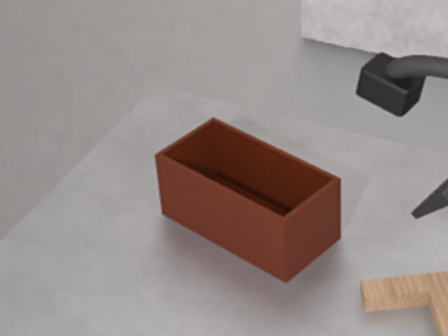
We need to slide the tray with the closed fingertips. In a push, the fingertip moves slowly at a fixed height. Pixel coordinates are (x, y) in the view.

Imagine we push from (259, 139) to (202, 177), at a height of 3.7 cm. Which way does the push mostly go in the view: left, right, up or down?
left

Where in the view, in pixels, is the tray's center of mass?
(248, 202)

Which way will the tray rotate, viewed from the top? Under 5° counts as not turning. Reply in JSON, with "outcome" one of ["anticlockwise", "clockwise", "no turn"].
{"outcome": "anticlockwise"}
